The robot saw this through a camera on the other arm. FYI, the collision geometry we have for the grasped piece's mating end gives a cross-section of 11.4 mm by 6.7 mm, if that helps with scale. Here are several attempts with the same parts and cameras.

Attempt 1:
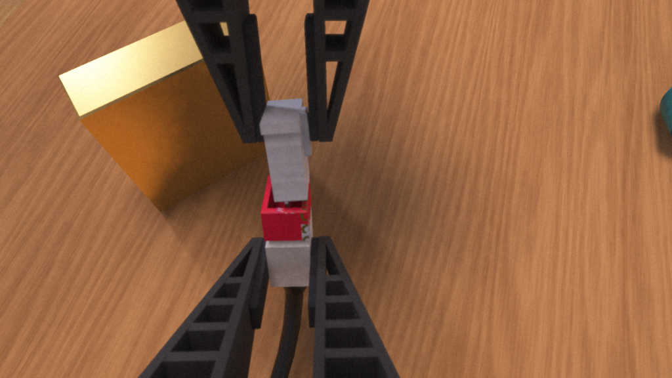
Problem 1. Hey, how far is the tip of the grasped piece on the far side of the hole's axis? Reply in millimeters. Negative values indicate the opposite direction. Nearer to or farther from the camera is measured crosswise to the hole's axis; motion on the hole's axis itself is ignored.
-1.7
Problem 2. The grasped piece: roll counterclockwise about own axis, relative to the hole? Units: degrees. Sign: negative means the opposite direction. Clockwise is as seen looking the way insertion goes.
0
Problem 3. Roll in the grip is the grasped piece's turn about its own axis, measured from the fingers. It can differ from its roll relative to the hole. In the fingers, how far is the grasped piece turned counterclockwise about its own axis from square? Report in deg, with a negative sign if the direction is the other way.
0
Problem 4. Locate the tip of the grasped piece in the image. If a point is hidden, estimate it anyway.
(293, 187)

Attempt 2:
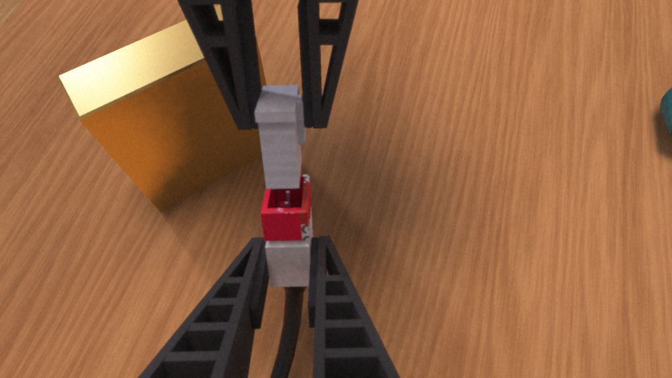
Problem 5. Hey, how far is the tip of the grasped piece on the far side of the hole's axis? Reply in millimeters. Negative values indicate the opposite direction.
0.0
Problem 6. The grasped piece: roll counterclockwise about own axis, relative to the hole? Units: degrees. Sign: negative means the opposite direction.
0
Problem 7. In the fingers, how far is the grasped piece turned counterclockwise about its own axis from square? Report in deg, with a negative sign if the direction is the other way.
0
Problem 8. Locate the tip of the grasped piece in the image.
(284, 174)

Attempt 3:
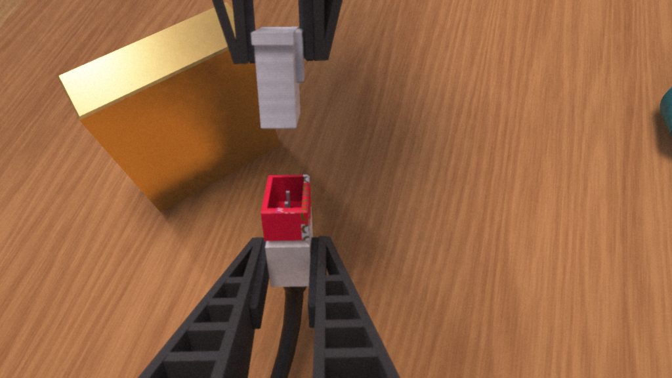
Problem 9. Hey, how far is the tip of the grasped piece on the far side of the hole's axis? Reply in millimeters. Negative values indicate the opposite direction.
+1.6
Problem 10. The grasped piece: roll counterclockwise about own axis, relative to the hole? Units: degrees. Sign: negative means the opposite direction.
-1
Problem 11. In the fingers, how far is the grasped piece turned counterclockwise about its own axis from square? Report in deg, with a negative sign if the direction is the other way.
-13
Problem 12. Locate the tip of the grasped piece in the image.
(281, 121)
